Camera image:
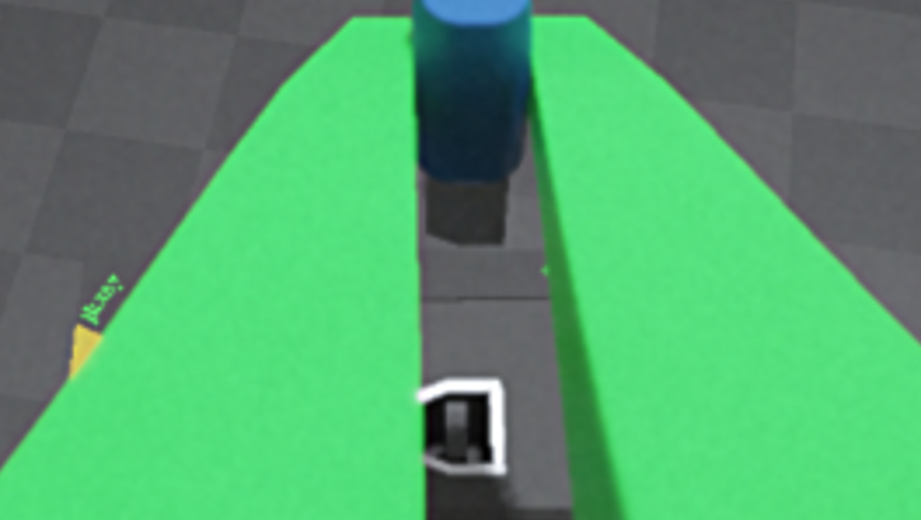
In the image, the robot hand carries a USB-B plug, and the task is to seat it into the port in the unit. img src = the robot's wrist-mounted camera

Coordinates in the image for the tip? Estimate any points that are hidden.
[463, 209]
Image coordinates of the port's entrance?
[456, 426]
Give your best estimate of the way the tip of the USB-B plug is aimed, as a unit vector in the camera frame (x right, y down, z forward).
[0.01, 0.70, 0.71]
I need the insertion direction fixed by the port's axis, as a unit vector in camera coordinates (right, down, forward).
[0.02, 0.69, 0.73]
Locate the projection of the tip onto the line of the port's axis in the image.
[462, 220]
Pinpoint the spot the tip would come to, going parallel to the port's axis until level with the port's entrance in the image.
[457, 416]
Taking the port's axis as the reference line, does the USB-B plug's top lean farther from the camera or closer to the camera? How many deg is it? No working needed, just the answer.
Farther, 1°
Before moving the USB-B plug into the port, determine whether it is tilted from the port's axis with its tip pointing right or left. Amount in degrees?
Left, 1°
